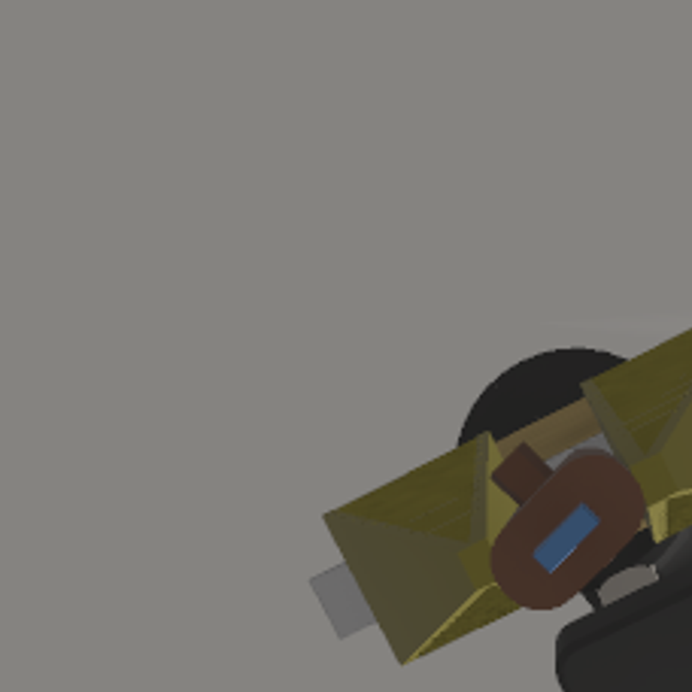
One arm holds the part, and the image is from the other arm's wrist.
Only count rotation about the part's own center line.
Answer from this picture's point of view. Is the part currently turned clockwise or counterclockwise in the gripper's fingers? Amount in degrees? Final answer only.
Counterclockwise, 19°
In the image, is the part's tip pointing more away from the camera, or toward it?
Toward
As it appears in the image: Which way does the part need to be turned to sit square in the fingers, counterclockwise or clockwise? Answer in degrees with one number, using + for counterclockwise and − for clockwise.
-19
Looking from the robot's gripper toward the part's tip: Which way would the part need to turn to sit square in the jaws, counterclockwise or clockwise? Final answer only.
Counterclockwise
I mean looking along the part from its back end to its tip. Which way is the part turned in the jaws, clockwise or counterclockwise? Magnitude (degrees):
Clockwise, 19°
